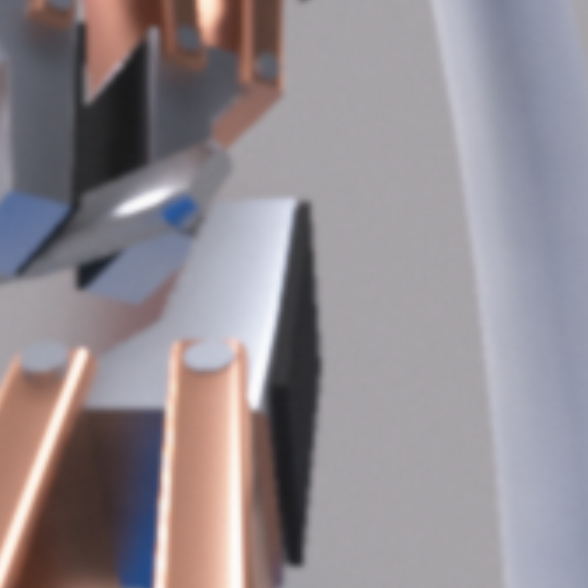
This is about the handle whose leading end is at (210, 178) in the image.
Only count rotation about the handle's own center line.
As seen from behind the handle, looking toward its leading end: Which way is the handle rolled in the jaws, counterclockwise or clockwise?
Counterclockwise

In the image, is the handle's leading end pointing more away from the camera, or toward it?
Toward
